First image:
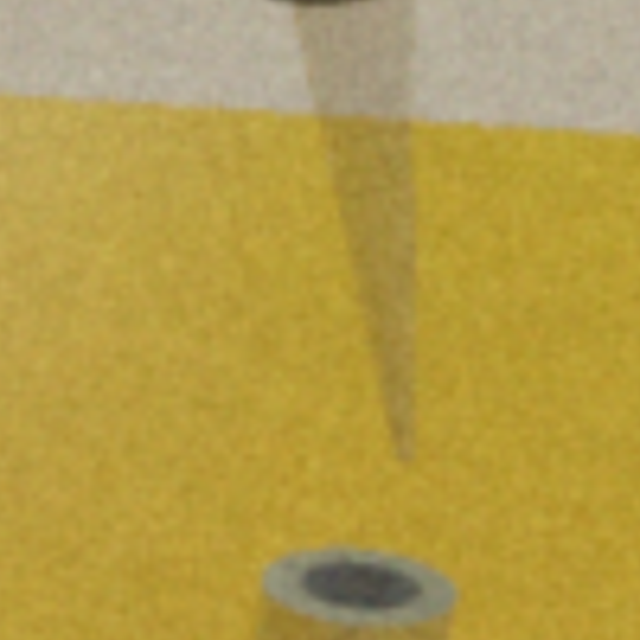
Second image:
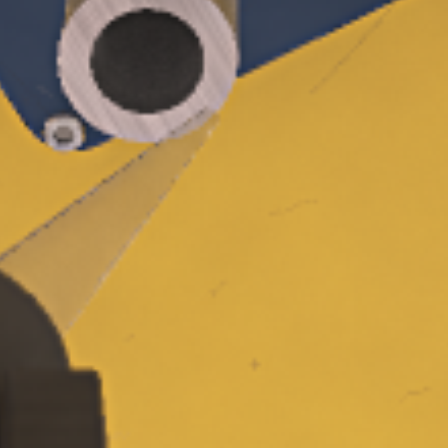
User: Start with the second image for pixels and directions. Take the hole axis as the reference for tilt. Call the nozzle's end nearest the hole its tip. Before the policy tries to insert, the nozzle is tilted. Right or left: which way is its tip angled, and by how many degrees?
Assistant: Right, 21.8 degrees

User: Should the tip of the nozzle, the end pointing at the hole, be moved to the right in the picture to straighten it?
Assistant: No

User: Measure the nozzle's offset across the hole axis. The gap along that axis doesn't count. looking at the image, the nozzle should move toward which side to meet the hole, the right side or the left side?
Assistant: the left side

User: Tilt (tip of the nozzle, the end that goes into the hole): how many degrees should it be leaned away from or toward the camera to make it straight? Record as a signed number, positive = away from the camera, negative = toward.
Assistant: -3.2°

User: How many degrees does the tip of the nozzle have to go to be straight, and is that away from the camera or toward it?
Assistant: 3.2°, toward the camera

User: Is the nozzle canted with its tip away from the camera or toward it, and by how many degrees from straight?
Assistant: Tip away from the camera, 3.2°
